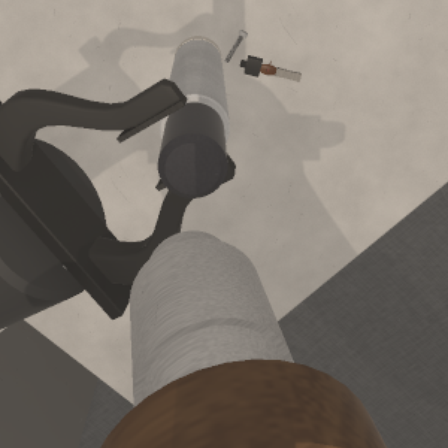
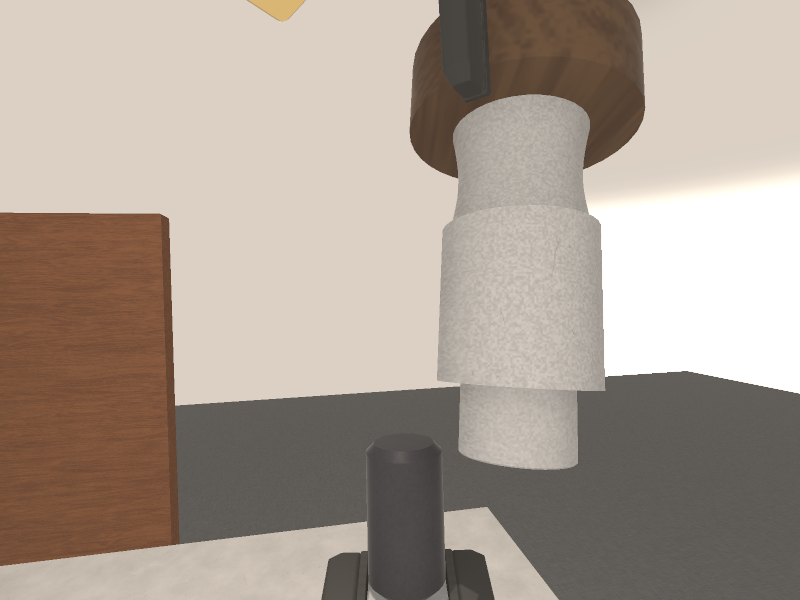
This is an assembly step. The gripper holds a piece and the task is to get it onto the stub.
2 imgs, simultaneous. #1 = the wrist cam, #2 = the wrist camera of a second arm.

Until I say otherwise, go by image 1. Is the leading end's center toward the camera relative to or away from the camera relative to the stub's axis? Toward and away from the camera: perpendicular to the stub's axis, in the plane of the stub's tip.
Away
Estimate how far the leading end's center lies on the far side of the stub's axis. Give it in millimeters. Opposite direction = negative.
28.3
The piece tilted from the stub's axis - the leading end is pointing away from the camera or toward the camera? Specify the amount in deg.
Away, 0.6 degrees
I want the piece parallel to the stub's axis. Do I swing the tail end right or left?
Left
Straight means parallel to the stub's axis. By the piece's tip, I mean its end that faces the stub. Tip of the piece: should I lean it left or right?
Right.
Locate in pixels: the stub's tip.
(192, 169)
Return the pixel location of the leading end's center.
(189, 268)
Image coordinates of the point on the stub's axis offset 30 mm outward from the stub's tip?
(189, 221)
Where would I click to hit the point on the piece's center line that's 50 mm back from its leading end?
(219, 402)
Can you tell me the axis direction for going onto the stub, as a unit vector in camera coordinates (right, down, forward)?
[-0.05, -0.28, 0.96]
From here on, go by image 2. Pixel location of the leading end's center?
(516, 455)
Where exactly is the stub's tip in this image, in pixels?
(403, 441)
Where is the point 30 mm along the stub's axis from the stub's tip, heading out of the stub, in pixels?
(400, 317)
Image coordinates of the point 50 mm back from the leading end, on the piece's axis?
(517, 218)
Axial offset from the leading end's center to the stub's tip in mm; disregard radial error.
1.7 mm
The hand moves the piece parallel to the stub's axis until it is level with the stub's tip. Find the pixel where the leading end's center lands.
(516, 464)
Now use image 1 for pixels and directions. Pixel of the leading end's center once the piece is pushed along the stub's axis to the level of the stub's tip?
(190, 265)
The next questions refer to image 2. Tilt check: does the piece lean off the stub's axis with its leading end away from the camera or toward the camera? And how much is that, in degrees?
Toward, 7.1 degrees
